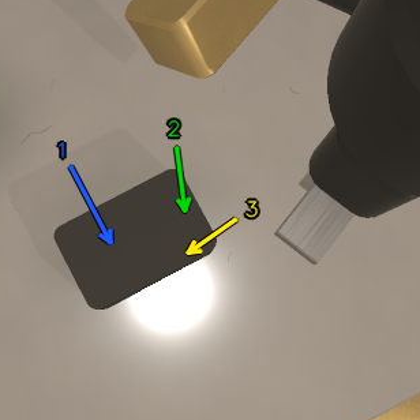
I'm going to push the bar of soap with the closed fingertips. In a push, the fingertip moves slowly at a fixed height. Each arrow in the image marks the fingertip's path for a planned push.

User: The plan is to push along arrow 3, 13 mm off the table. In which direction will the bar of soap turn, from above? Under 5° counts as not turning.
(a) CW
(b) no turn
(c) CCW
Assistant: a

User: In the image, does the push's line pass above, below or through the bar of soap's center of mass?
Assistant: Below it

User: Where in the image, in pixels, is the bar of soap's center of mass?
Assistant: (137, 240)

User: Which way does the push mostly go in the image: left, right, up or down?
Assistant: left
